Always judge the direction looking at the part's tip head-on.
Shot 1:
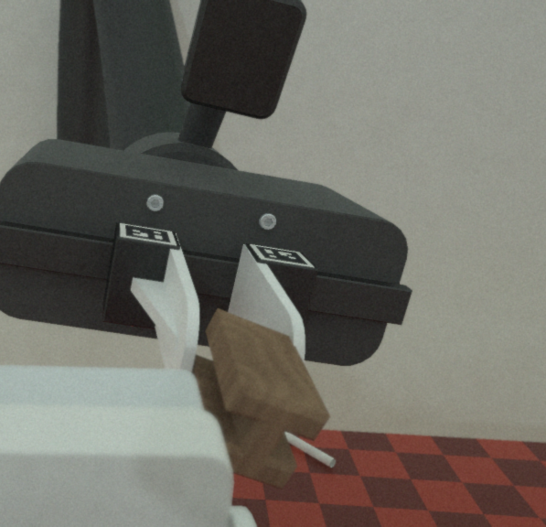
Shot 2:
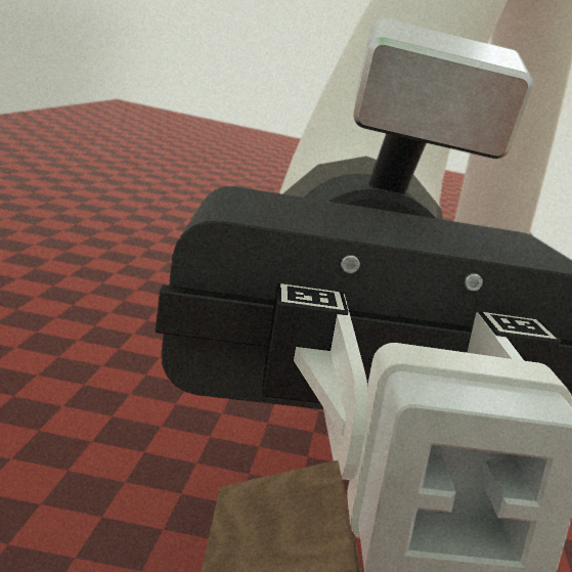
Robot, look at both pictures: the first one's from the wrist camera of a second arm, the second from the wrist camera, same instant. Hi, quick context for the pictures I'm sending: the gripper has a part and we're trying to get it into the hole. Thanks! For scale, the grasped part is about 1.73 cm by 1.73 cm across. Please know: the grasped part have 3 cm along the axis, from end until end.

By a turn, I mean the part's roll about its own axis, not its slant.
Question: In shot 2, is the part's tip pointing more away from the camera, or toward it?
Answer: Away
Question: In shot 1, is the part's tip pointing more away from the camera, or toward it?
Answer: Toward
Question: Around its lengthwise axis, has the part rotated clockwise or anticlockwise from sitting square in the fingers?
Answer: Clockwise
